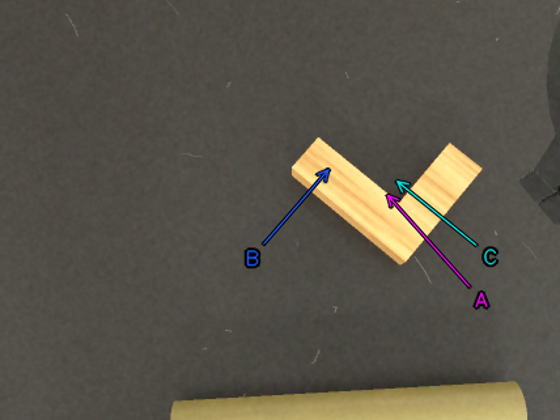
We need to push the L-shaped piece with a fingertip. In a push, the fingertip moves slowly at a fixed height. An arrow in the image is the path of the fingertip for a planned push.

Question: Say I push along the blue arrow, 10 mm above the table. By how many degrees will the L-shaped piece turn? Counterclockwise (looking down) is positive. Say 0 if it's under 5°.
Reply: -17
